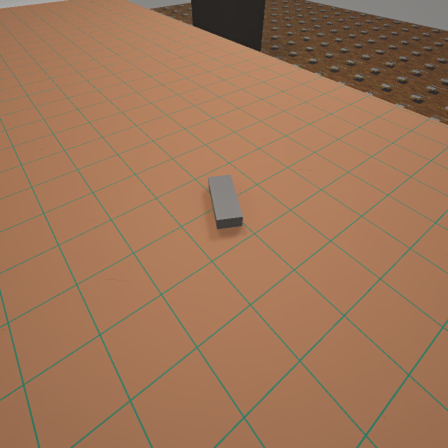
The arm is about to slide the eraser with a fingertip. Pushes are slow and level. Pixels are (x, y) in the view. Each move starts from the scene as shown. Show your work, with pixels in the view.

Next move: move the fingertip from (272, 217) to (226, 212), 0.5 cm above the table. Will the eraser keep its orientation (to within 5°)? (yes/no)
Center of mass: (224, 200)
Looking along the push, its line passes 1.3 cm left of the center of mass.
Pushing on the left turns it clockwise.
Answer: no

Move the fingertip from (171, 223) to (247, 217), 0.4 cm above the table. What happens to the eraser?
Center of mass: (224, 200)
Looking along the push, its line passes 2.0 cm right of the center of mass.
Pushing on the right turns it counterclockwise.
Answer: It slides, and turns counterclockwise by about 60° (seen from above).

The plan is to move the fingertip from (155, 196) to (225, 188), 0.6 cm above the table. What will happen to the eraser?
Center of mass: (224, 200)
Looking along the push, its line passes 1.4 cm left of the center of mass.
Pushing on the left turns it clockwise.
Answer: It slides, and turns clockwise by about 45° (seen from above).

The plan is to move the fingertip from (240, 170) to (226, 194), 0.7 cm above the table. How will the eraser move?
Center of mass: (224, 200)
The line of the push goes through the center of mass.
The fingertip meets that side 59° from head-on, so it slides along it, and the force ends up right of the center of mass.
That turns it counterclockwise.
Answer: It slides, and turns counterclockwise by about 25° (seen from above).

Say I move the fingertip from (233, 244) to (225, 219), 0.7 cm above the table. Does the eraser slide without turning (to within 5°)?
Center of mass: (224, 200)
Looking along the push, its line passes 0.4 cm left of the center of mass.
That leaves almost no lever to turn it.
Answer: Yes
